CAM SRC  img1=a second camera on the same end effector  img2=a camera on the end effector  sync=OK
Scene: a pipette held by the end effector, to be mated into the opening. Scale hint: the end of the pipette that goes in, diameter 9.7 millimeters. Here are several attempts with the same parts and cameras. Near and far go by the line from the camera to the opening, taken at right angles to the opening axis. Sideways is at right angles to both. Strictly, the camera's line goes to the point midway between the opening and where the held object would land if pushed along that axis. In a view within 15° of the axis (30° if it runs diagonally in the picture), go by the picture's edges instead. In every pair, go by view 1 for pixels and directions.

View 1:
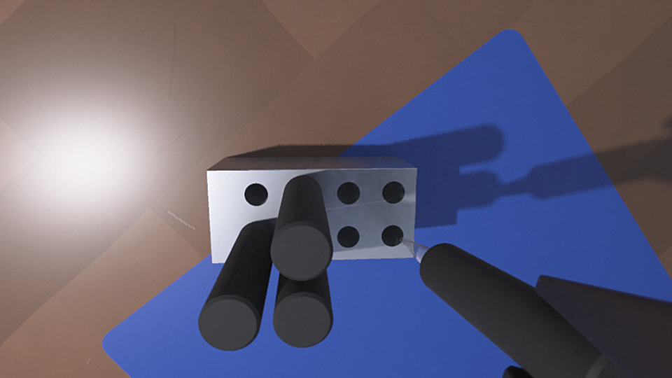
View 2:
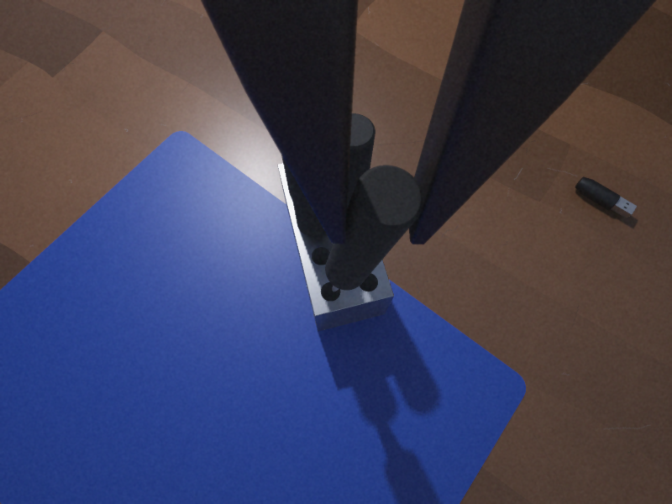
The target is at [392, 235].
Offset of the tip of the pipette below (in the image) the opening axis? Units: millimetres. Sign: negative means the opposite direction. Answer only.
-1.3
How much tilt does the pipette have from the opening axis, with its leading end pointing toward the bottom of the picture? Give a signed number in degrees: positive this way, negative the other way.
5
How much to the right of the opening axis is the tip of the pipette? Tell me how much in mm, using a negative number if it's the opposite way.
2.2
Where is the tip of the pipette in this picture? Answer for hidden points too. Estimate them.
[401, 239]
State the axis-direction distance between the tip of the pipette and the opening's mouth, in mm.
9.6

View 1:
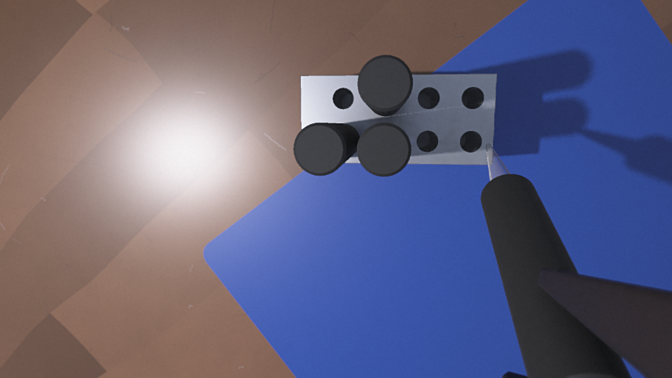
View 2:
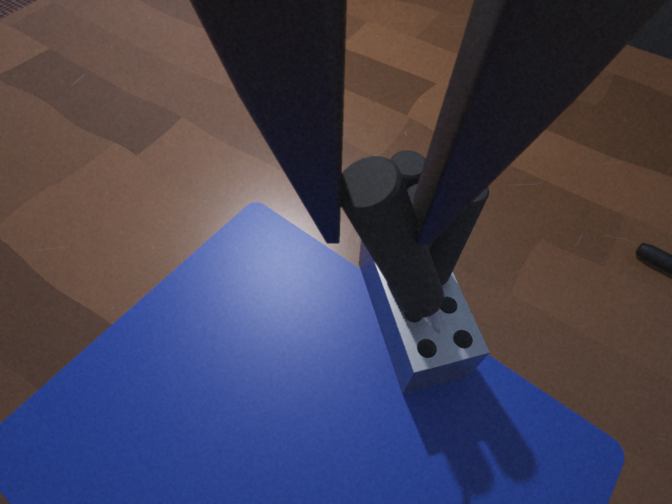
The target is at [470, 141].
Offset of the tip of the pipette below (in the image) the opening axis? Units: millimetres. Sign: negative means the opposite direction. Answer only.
0.5
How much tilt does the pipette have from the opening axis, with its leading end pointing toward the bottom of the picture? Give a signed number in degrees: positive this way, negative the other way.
-20
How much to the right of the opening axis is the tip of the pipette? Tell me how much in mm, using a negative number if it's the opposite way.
1.7
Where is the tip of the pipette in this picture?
[488, 145]
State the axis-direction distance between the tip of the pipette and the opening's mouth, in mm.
28.4

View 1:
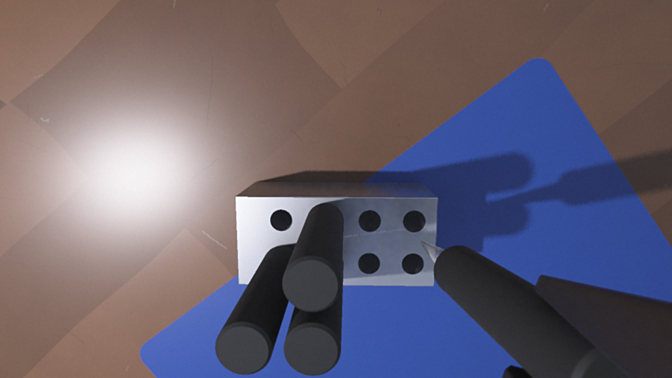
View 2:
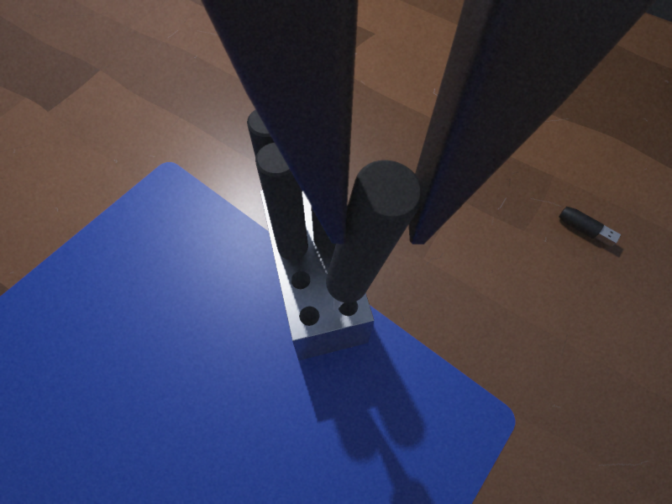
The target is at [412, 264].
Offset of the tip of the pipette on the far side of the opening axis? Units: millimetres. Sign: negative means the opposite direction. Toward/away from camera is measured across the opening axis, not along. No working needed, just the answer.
-10.5
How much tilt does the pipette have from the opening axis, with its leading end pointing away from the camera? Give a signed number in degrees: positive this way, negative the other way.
1
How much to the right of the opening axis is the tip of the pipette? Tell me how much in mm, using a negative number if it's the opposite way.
8.2
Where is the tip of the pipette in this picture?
[422, 242]
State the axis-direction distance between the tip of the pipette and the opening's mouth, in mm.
8.8
